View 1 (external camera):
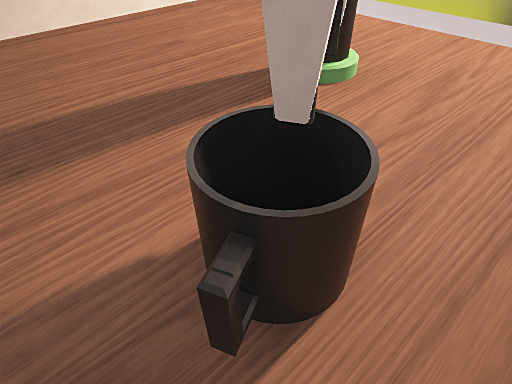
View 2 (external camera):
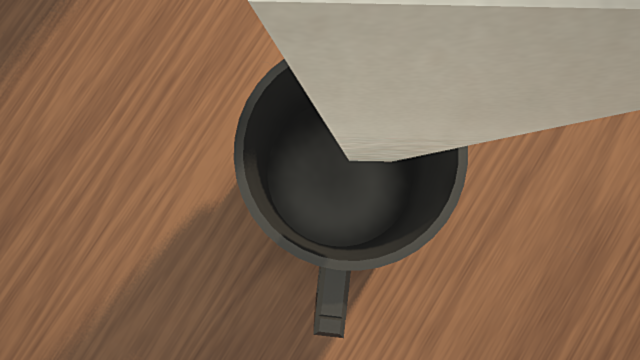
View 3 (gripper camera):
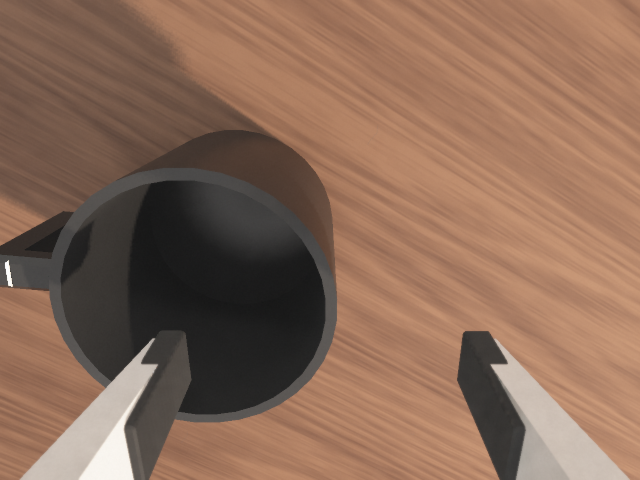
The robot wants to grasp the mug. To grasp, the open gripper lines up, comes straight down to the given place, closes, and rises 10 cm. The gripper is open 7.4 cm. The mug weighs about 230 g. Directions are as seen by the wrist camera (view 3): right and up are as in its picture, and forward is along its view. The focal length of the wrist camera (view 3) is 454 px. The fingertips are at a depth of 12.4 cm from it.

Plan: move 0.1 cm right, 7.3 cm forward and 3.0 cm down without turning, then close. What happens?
The fingers miss it, and close on air.

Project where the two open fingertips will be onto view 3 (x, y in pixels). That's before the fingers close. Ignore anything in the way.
(238, 382) and (408, 382)

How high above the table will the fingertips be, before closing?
4.0 cm
